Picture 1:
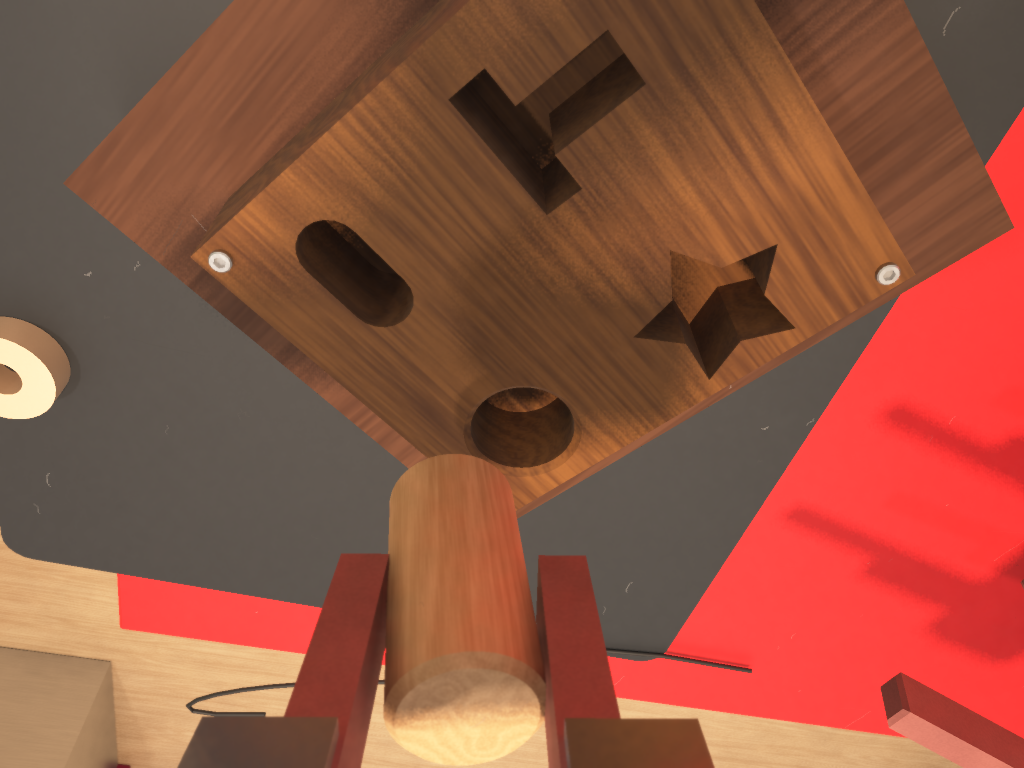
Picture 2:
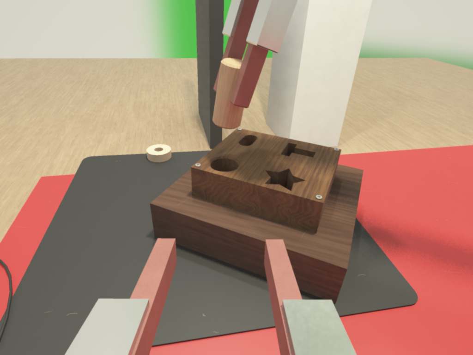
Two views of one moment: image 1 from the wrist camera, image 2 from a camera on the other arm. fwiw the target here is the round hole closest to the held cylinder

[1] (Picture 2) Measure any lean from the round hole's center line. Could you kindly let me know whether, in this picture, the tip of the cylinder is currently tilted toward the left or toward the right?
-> The tip is tilted toward the left.
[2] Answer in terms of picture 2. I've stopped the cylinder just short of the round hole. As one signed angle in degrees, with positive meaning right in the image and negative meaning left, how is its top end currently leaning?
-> 8°
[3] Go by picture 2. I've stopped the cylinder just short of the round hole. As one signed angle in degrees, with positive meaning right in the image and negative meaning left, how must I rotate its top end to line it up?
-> -8°
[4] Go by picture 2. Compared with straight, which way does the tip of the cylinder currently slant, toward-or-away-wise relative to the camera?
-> Away from the camera
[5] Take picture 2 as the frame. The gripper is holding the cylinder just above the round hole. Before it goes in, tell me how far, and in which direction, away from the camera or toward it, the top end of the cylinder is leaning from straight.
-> 2 degrees, toward the camera
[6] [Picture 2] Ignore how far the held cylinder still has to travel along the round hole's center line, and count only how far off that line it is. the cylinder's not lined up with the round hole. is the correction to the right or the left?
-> to the left
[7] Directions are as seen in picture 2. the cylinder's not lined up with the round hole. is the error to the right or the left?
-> to the right
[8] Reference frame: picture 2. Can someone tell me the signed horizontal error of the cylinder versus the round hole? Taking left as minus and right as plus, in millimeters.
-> +0.9 mm
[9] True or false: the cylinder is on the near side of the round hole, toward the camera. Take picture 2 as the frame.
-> False
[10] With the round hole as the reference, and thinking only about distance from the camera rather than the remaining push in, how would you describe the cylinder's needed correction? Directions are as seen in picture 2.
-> Closer to the camera
